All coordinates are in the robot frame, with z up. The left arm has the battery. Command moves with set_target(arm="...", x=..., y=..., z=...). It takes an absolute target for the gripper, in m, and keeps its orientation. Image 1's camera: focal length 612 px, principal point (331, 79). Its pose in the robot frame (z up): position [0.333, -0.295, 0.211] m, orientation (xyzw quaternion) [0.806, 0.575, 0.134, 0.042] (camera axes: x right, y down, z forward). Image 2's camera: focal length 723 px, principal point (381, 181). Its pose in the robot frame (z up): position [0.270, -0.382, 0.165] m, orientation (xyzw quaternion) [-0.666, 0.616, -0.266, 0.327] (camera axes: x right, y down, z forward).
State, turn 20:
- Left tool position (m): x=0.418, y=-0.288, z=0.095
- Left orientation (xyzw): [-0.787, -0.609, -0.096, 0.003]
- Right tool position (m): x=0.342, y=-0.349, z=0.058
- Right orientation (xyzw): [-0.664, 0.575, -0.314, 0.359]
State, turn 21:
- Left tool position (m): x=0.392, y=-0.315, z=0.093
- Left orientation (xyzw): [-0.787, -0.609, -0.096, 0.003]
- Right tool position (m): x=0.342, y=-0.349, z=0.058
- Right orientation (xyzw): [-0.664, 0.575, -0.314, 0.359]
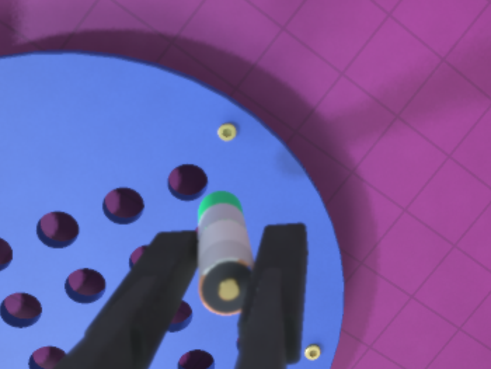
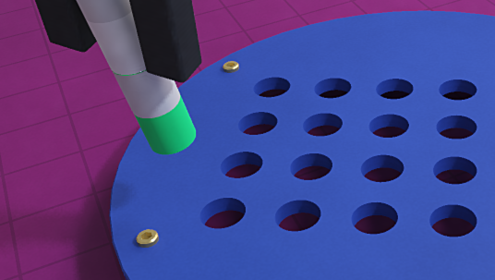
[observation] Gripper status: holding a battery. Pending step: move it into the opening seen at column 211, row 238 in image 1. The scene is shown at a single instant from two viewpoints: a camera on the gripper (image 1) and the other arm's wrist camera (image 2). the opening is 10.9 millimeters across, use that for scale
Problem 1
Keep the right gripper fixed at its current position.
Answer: set_target(arm="right", x=0.342, y=-0.349, z=0.058)

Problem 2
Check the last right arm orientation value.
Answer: [-0.664, 0.575, -0.314, 0.359]
